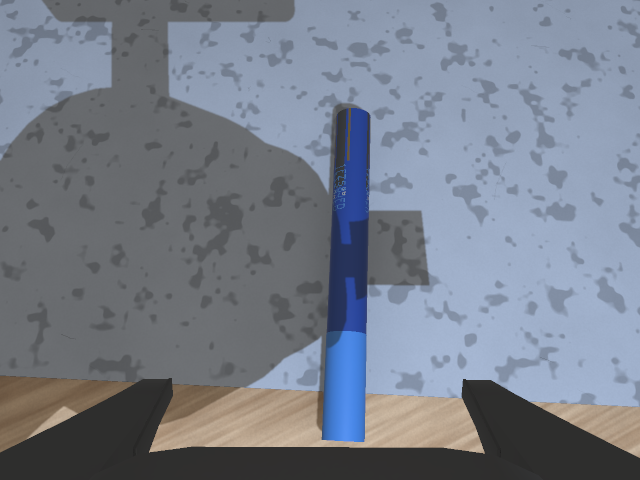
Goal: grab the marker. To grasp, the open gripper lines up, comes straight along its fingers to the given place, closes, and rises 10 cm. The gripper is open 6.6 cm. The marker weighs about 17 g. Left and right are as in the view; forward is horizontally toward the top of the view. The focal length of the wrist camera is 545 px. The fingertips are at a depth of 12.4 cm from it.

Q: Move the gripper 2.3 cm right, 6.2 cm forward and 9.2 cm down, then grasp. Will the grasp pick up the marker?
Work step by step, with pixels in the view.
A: Open fingertips: (293, 253) and (448, 254)
Their height above the table: 0.6 cm
Way in: clear.
The fingers overlap it by 1.4 cm from their tips.
Width at the pads: 1.6 cm
Once gripped, the pads press on it head-on.
Weight: about 17 g
Center of mass: (348, 263)
The pads can hold that.
Answer: Yes.

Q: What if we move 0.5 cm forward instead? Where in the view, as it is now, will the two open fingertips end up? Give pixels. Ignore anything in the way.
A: (174, 363) and (460, 365)

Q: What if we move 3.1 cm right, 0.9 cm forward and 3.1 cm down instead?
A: (310, 363) and (539, 364)

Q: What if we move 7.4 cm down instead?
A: (224, 402) and (409, 403)

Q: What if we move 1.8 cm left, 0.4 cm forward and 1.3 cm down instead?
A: (116, 373) and (377, 374)

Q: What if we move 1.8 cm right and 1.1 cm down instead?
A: (255, 390) and (522, 391)

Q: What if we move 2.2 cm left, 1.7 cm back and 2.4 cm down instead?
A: (105, 463) and (360, 463)

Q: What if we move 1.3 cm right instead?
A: (229, 386) and (518, 387)
